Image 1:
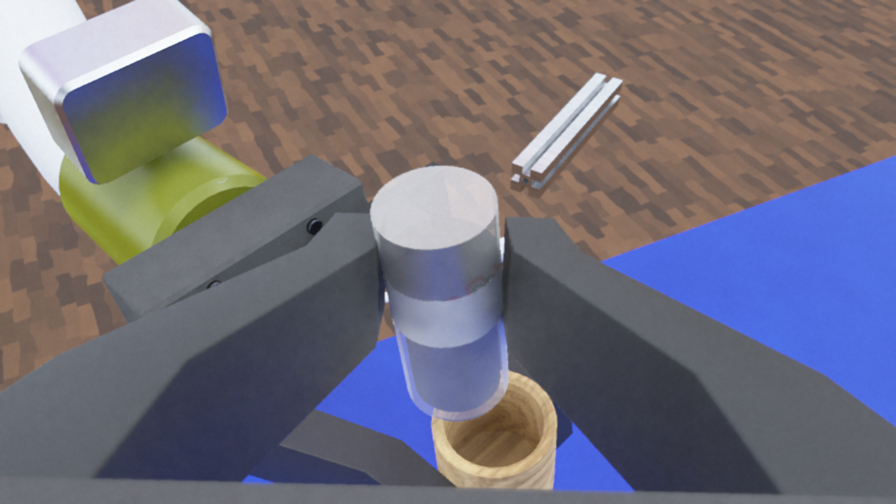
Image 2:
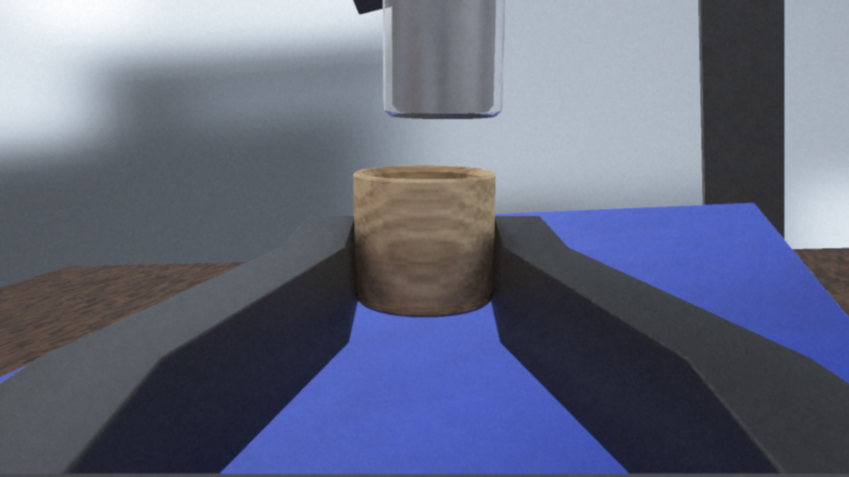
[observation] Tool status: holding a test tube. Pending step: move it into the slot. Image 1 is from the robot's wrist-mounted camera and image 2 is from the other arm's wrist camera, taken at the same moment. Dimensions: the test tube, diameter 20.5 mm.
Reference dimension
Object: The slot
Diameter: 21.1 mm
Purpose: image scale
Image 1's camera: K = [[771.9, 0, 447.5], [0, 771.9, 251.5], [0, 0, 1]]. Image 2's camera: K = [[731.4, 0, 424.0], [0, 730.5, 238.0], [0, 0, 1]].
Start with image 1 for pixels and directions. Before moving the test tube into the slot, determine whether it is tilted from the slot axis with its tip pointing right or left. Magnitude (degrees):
1° right
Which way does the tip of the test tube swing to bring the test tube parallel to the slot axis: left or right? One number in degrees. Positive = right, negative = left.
-1
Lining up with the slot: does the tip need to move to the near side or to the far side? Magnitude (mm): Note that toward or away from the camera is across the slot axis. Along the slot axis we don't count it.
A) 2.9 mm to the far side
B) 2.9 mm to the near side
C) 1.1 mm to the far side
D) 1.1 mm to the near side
B
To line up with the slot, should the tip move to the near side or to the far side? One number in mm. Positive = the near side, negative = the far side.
2.9
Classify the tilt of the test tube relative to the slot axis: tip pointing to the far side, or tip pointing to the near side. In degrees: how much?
1° to the near side
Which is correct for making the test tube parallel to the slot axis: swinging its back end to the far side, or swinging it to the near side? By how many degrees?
1° to the near side
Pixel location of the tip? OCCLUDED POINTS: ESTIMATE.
(458, 381)
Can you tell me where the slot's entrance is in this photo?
(493, 419)
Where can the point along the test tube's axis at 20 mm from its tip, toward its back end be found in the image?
(449, 315)
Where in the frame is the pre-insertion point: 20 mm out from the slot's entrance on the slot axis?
(490, 361)
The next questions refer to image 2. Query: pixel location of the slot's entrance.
(424, 172)
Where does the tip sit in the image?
(442, 115)
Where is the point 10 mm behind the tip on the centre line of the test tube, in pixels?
(443, 56)
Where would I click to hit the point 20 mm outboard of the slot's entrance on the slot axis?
(424, 60)
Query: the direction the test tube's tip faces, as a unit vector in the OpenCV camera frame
[0.00, 0.97, 0.23]
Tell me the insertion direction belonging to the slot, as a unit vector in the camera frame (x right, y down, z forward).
[0.00, 0.98, 0.20]
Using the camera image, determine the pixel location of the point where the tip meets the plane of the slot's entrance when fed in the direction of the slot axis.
(442, 176)
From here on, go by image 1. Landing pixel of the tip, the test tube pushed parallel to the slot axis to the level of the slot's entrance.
(461, 410)
